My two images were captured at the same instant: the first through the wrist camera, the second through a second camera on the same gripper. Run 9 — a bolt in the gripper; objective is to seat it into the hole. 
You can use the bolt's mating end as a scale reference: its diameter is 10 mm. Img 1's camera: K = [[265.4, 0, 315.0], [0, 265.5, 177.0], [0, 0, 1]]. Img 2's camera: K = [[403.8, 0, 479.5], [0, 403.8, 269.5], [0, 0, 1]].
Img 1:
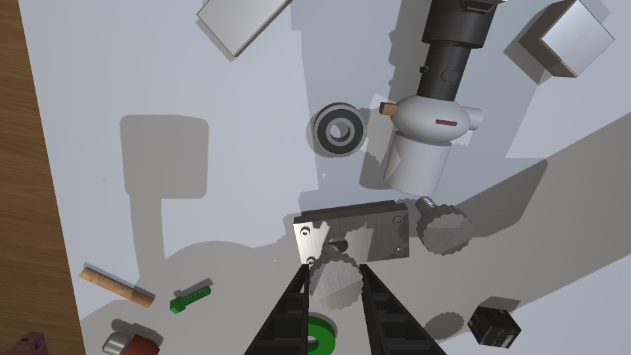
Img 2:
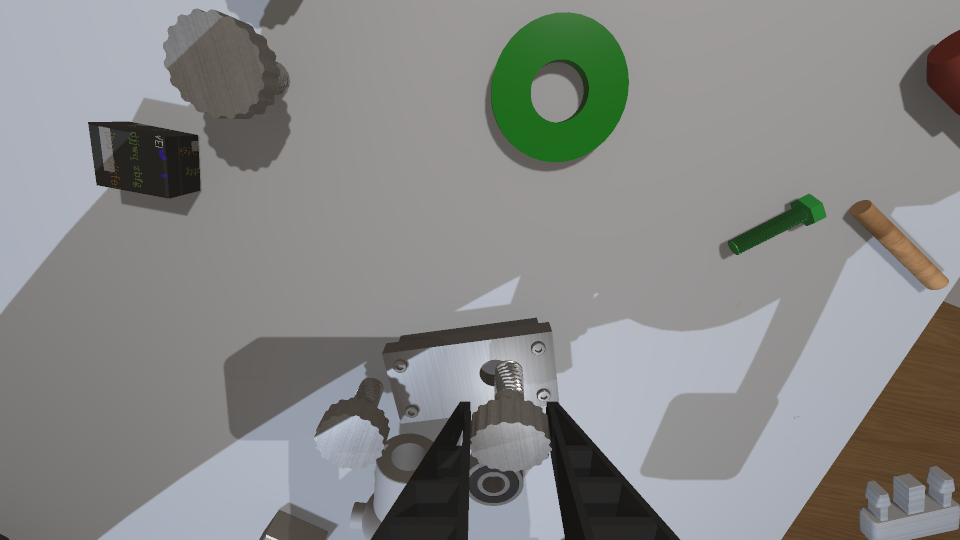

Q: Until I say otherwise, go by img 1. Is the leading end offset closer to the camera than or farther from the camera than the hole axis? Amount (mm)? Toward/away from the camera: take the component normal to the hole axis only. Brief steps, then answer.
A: Img 1: leading end at (329, 252), hole at (337, 245)
Img 2: leading end at (508, 369), hole at (495, 373)
Let g be the gap along the axis, d the offset away from img 1's camera, and s the offset to the right in img 1
s ≈ -4.9 mm
In img 1 it looks 3.3 mm out along the axis: 0.61 g + 0.79 d + 0.02 s = 3.3
In img 2 it looks -1.0 mm out along the axis: 0.57 g - 0.82 d + 0.03 s = -1.0
Solving: g = 2.2 mm, d = 2.6 mm
So: 2.6 mm farther

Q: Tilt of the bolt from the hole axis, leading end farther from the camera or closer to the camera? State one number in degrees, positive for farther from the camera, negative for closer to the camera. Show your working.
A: Leading end at (329, 252)
30 mm back along its center line: (336, 284)
If it were straight, that would be at (332, 297)
The difference has a component of 10.6 px closer to the camera
At about 1.71 px/mm, that's 10.6 / 1.71 = 6.2 mm
Its rear end leans asin(6.2 / 30) = 12° that way, so its leading end points farther from the camera
So: 12

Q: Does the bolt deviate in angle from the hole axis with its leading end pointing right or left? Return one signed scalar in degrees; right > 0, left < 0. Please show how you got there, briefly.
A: Leading end at (329, 252)
30 mm back along its center line: (336, 284)
If it were straight, that would be at (332, 297)
The difference has a component of 4.7 px right
At about 2.28 px/mm, that's 4.7 / 2.28 = 2.1 mm
Its rear end leans asin(2.1 / 30) = 4° that way, so its leading end points left
So: -4
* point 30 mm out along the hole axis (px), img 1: (343, 287)
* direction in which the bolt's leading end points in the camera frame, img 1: [-0.05, -0.19, 0.98]
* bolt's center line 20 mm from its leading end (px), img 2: (509, 417)
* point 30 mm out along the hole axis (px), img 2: (498, 433)
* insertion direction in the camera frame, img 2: [0.00, -0.35, 0.94]
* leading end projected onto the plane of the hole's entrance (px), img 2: (508, 365)
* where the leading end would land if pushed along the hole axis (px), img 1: (329, 250)

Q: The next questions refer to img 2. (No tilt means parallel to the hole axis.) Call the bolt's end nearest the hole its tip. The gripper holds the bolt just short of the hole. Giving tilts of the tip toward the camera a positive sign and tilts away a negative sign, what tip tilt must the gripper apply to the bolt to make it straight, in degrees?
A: -12°
